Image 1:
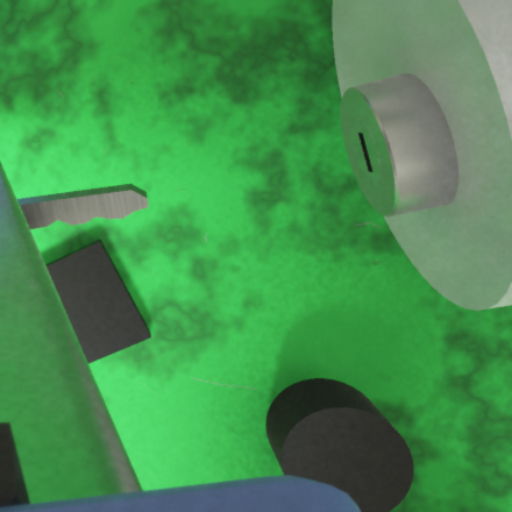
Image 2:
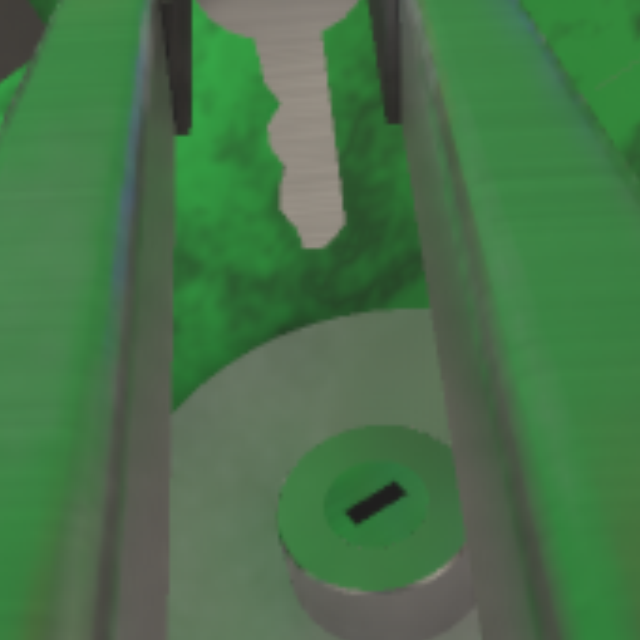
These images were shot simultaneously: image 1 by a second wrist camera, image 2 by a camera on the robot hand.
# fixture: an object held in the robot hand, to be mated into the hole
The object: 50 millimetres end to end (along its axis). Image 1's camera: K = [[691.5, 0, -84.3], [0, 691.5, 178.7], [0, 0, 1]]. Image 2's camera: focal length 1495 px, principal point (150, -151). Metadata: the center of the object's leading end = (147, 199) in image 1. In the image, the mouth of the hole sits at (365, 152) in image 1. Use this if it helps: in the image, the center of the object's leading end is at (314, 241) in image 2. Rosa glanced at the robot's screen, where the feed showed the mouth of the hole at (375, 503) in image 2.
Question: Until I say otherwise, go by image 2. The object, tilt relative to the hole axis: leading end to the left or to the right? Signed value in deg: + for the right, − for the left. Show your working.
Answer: Leading end at (314, 241)
30 mm back along its center line: (285, 25)
If it were straight, that would be at (266, 38)
The difference has a component of 22.2 px to the right
At about 8.65 px/mm, that's 22.2 / 8.65 = 2.6 mm
Its tail end leans asin(2.6 / 30) = 5° that way, so its leading end points to the left
=> -5
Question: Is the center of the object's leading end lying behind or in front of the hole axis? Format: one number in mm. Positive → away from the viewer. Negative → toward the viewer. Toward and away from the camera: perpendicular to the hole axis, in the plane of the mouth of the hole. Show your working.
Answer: Image 2: leading end at (314, 241), hole at (375, 503)
Image 1: leading end at (147, 199), hole at (365, 152)
Let g be the gap along the axis, d the offset away from image 2's camera, and s the offset to the right in image 2
s ≈ 0.0 mm
In image 2 it looks 30.1 mm out along the axis: 0.66 g + 0.75 d = 30.1
In image 1 it looks 42.7 mm out along the axis: 0.97 g + 0.23 d - 0.13 s = 42.7
Solving: g = 43.6 mm, d = 1.8 mm
=> 1.8
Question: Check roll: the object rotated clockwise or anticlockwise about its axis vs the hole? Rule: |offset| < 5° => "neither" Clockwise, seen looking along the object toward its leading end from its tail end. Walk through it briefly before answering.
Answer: Across its leading end, its midline runs from (304, 242) to (323, 240)
Matched to the hole, that would run from (305, 245) to (322, 237)
So it's rolled about 29° clockwise
=> Clockwise
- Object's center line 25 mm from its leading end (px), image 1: (38, 213)
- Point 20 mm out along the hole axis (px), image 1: (261, 176)
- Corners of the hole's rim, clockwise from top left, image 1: (358, 132), (362, 132), (373, 172), (368, 171)
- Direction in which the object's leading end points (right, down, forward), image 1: [0.94, -0.14, -0.32]
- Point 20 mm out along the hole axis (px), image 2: (349, 393)
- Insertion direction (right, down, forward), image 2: [0.23, 0.89, 0.41]
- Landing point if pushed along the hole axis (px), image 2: (373, 494)
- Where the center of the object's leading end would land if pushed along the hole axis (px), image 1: (362, 149)
